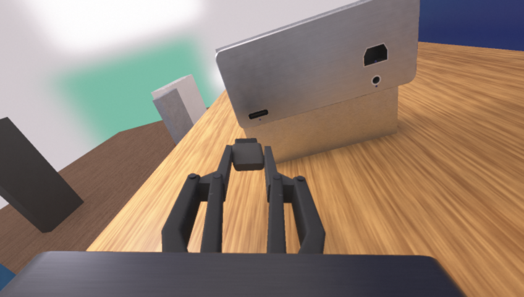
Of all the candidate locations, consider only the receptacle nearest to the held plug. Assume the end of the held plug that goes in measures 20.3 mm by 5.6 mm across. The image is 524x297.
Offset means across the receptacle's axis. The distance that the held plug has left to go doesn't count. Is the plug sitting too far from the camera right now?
Yes
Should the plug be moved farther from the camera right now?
No
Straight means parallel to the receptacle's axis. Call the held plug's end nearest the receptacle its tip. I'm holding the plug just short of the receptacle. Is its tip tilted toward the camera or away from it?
Toward the camera.
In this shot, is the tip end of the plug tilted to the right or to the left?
It's tilted to the left.
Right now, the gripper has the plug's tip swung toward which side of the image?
Left
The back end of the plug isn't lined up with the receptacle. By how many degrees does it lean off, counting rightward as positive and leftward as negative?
+6°
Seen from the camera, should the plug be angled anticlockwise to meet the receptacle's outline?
Yes
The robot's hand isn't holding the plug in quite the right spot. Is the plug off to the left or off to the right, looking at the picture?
It's off to the left.
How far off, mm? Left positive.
12.0 mm
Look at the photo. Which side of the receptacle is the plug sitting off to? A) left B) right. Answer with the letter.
A
